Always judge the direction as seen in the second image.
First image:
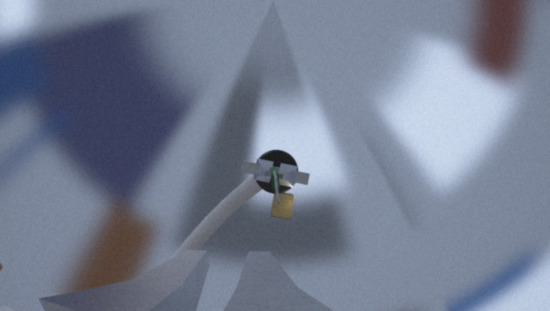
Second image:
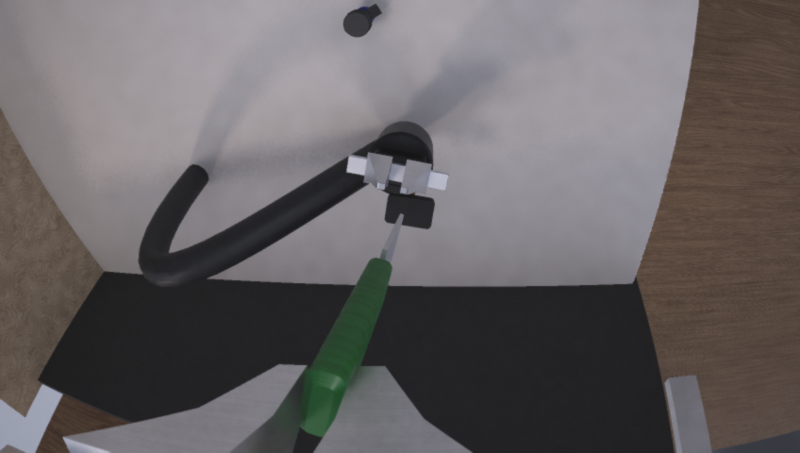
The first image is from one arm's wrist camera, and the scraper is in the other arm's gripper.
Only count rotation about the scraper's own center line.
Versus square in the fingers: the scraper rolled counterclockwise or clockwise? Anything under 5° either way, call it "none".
Clockwise
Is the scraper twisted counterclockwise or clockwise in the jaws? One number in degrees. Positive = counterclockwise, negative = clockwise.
-17
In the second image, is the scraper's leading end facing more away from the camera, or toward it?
Away
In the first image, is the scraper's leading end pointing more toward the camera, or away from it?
Toward
